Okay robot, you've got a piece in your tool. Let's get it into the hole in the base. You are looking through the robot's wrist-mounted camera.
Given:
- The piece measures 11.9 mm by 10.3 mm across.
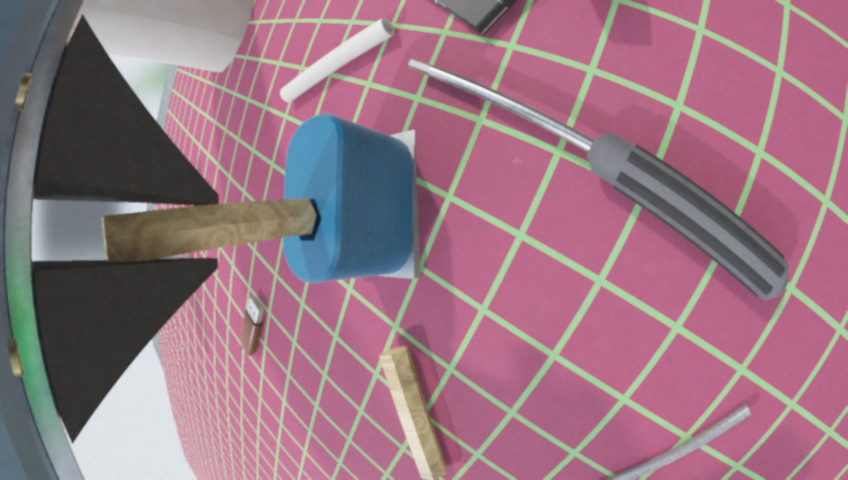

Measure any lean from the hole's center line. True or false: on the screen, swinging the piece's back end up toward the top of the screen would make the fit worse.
False
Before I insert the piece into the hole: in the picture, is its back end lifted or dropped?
Dropped
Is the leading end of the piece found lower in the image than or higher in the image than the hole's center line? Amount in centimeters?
0.11 cm higher
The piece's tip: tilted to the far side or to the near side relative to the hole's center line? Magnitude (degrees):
1.4 degrees to the far side
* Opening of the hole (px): (307, 219)
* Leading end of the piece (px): (303, 216)
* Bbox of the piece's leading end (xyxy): [293, 197, 315, 233]
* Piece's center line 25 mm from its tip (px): (227, 224)
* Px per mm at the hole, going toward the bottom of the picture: 3.4
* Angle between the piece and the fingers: 14.0 degrees
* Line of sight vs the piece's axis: 53.3 degrees
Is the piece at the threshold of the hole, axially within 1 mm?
Yes
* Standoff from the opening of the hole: 0.09 cm
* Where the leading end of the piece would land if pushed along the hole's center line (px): (306, 216)
